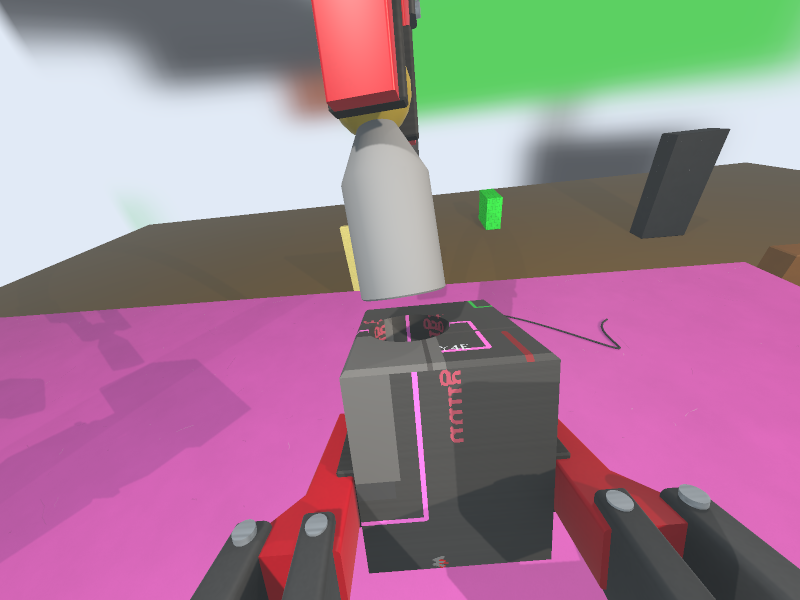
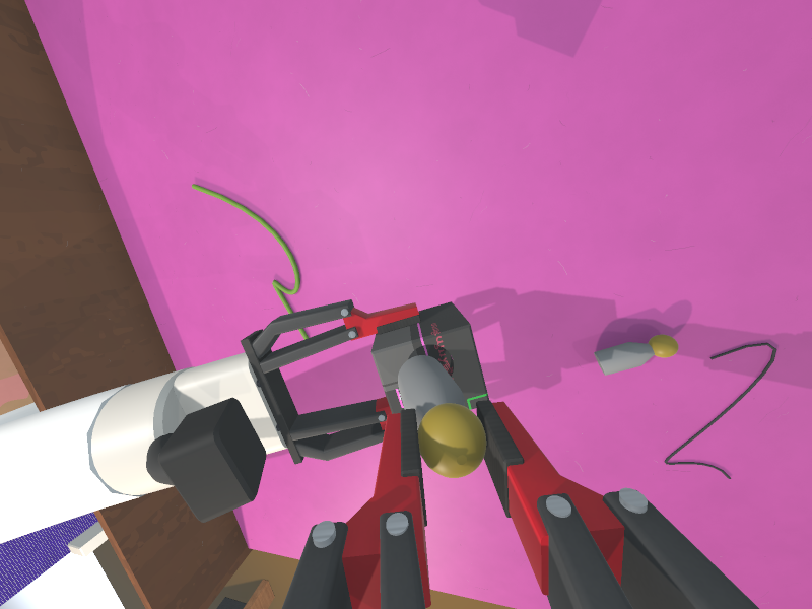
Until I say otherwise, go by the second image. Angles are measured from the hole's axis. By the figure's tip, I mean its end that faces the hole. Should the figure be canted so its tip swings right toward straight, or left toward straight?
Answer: Right
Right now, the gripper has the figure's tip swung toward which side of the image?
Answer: Left
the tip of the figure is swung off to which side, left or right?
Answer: left
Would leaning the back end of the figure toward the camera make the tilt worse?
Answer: Yes
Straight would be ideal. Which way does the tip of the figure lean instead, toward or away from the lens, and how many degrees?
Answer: Away from the lens, 5°
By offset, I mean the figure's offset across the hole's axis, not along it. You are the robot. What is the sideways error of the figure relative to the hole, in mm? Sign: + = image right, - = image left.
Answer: -6 mm
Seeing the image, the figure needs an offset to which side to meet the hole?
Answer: The right
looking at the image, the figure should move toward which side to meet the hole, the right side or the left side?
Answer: the right side
